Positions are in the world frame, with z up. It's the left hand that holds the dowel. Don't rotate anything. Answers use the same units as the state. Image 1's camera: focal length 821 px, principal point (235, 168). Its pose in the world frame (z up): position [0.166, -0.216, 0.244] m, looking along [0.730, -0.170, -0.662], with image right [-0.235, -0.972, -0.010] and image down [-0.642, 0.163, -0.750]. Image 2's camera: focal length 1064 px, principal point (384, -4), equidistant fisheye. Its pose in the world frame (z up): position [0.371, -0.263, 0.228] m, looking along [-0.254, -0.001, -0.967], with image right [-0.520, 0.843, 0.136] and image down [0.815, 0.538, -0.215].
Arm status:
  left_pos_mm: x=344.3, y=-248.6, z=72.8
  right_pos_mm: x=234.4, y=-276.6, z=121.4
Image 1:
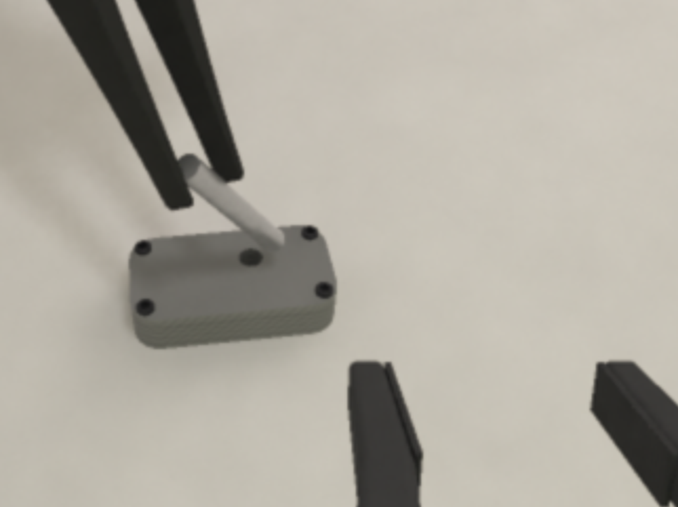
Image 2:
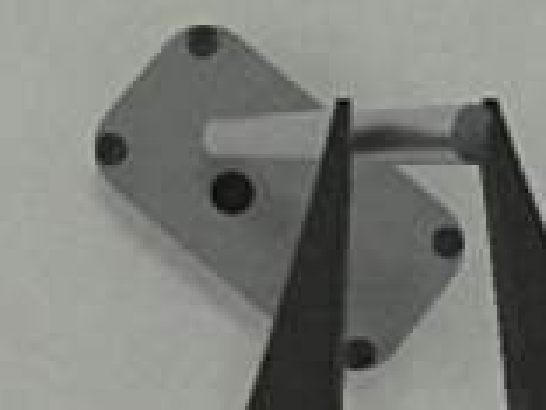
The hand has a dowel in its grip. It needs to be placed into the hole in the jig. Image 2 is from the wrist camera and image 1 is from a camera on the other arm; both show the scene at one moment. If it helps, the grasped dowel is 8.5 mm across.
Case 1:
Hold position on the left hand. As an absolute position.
x=344.3, y=-248.6, z=72.8
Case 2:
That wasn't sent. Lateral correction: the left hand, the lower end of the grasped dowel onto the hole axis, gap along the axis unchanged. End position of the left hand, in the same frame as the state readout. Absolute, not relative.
x=351.6, y=-242.1, z=72.8
